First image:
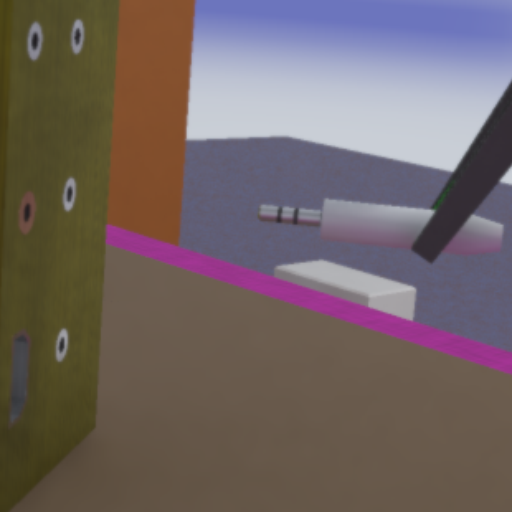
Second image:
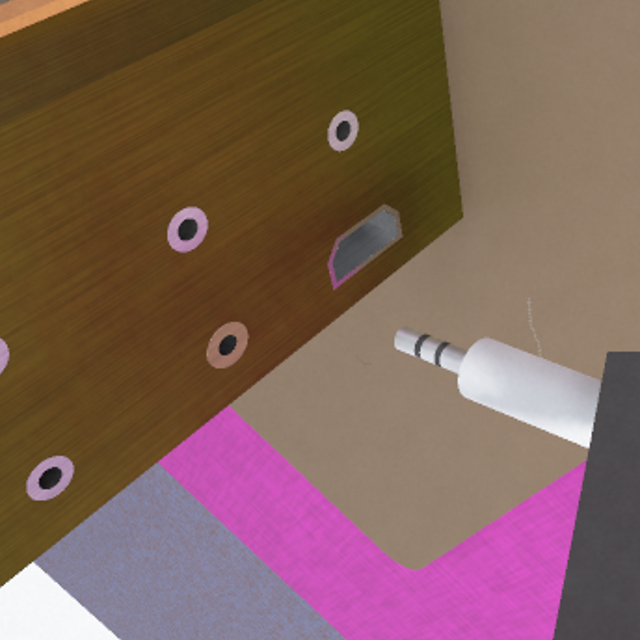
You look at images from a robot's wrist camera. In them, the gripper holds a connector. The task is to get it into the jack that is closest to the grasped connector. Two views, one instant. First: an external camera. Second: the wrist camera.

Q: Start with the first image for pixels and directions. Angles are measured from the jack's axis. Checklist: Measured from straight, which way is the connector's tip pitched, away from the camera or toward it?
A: The tip is pitched 5° toward the camera.
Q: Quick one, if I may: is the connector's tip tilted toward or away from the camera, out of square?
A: Toward
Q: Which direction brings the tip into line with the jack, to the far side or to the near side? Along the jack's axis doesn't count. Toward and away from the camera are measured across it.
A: far side
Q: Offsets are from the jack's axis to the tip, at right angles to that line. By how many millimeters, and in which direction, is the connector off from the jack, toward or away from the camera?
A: 0.7 mm toward the camera
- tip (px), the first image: x=258, y=212
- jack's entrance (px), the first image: x=69, y=194
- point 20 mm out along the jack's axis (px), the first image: x=156, y=204
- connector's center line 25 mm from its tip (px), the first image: x=373, y=224
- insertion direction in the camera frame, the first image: [-0.98, -0.11, 0.14]
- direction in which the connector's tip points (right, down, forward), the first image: [-0.99, -0.10, 0.06]
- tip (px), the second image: x=399, y=336
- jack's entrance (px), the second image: x=187, y=229
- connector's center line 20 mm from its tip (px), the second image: x=514, y=382
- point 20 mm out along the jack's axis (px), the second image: x=283, y=274
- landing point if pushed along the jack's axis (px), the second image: x=183, y=235
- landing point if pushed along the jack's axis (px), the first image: x=68, y=190
